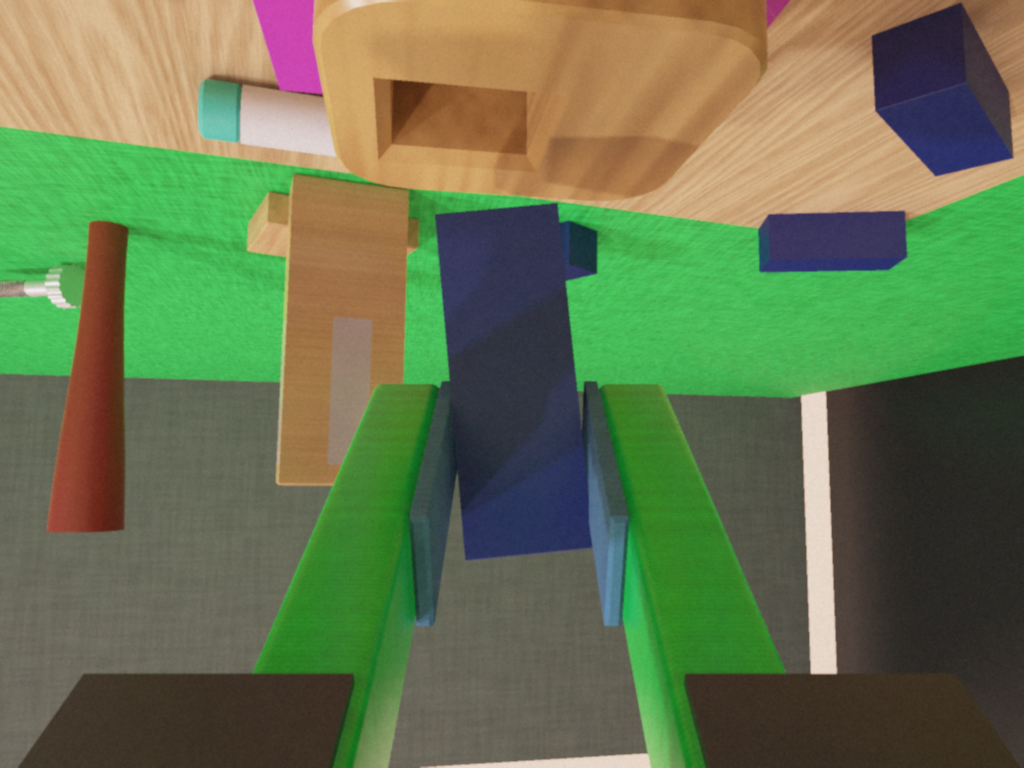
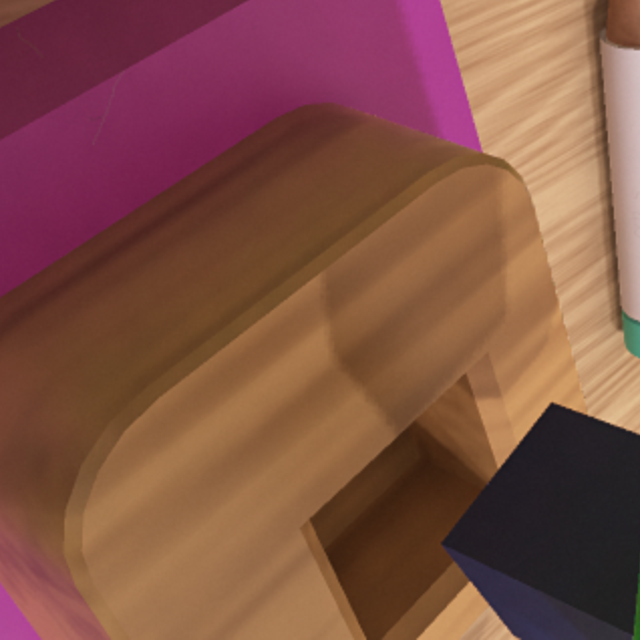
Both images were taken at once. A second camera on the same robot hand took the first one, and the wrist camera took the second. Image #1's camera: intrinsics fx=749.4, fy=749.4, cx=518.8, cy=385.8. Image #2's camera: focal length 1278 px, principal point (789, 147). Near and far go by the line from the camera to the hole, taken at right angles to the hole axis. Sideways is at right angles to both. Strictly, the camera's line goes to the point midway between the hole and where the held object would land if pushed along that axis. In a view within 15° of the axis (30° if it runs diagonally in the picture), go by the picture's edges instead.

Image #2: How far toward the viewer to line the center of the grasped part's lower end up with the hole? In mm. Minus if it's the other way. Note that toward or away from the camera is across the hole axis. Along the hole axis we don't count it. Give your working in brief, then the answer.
Image #2: tip at (531, 518), hole at (432, 516)
Image #1: tip at (497, 227), hole at (465, 131)
Let g be the gap along the axis, d the offset away from image #2's camera, and s the offset downward in image #2
s ≈ -4.1 mm
In image #2 it looks 8.3 mm out along the axis: 0.81 g + 0.59 d + 0.01 s = 8.3
In image #1 it looks 4.9 mm across the axis (right is positive): -0.93 d - 0.36 s = 4.9
Solving: g = 13.0 mm, d = -3.7 mm
Final answer: -3.7

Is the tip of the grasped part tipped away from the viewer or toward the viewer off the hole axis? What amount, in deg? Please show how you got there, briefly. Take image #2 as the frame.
Tip at (531, 518)
10 mm back along its center line: (609, 552)
If it were straight, that would be at (612, 560)
The difference has a component of 5.1 px toward the viewer
At about 5.24 px/mm, that's 5.1 / 5.24 = 1.0 mm
Its back end leans asin(1.0 / 10) = 6° that way, so its tip points away from the viewer
Final answer: 6 degrees away

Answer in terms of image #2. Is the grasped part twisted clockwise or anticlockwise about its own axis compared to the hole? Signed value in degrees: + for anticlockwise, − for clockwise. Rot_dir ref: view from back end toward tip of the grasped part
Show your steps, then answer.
Across its tip, its midline runs from (477, 591) to (581, 451)
Matched to the hole, that would run from (472, 582) to (585, 460)
So it's rolled about 9° anticlockwise
Final answer: 9

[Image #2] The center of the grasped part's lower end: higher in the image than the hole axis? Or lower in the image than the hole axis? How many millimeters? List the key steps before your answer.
Tip at (531, 518), hole at (432, 516)
Gap along the axis ≈ 13.0 mm
Pushed straight in, it lands at (434, 469)
Its miss has a component of 43.2 px toward the top of the picture
Scale that way ≈ 10.47 px/mm
Offset = 43.2 / 10.47 = 4.1 mm
Final answer: 4.1 mm higher

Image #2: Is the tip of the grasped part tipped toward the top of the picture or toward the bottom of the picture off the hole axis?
Down

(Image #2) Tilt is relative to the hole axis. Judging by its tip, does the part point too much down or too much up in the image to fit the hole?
down
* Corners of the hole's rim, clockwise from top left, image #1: (389, 87), (553, 101), (526, 166), (390, 156)
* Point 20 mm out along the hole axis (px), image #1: (463, 269)
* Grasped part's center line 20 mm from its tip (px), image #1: (511, 365)
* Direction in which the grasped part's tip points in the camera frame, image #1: [-0.10, -0.99, 0.10]
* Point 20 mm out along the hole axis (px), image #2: (582, 597)
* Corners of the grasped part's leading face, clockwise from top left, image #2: (550, 401), (609, 497), (512, 635), (439, 543)
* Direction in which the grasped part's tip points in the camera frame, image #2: [-0.83, -0.16, 0.54]
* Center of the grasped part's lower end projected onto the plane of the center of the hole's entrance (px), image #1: (499, 140)
